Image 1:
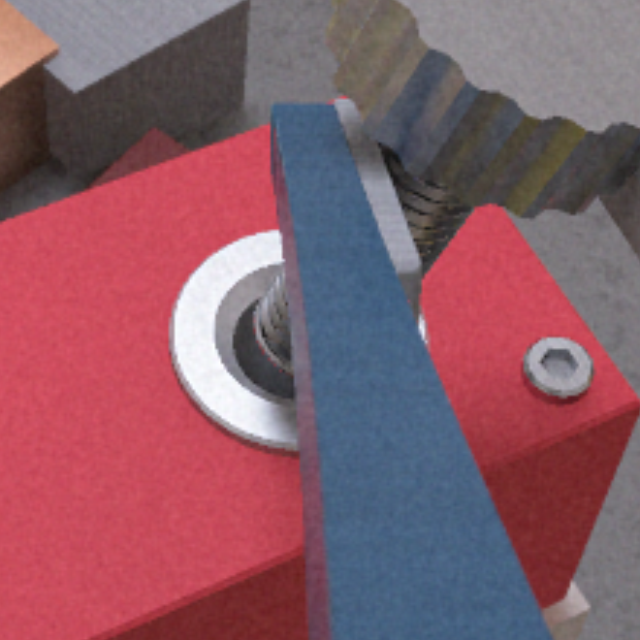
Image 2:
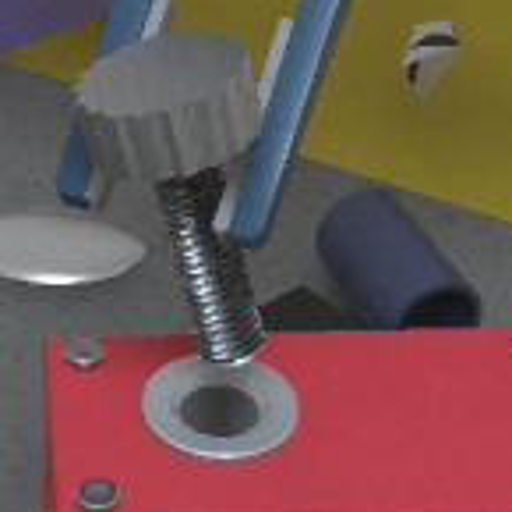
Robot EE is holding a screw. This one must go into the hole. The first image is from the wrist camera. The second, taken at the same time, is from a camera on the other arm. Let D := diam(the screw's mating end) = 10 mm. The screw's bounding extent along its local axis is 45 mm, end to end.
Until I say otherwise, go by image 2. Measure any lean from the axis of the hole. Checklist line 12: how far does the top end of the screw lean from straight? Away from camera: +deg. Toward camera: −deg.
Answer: 4.4°
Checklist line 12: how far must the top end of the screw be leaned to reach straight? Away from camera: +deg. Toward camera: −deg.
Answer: -4.4°
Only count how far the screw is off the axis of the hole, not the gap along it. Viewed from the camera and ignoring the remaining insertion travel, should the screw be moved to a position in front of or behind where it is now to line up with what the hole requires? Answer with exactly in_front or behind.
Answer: in_front
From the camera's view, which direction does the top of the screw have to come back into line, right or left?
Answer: Right
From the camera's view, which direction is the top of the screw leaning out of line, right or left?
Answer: Left
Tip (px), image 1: (306, 334)
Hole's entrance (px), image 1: (299, 332)
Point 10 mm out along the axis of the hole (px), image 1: (306, 267)
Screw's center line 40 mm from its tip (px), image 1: (516, 30)
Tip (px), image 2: (232, 349)
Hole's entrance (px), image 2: (220, 401)
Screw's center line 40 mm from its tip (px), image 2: (168, 102)
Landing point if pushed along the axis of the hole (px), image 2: (229, 383)
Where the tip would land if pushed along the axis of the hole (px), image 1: (301, 374)
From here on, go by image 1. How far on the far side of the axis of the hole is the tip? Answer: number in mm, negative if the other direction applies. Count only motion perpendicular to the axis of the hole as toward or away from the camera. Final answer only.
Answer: -4
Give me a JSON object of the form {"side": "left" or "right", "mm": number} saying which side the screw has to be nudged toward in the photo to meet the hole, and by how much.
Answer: {"side": "left", "mm": 1}
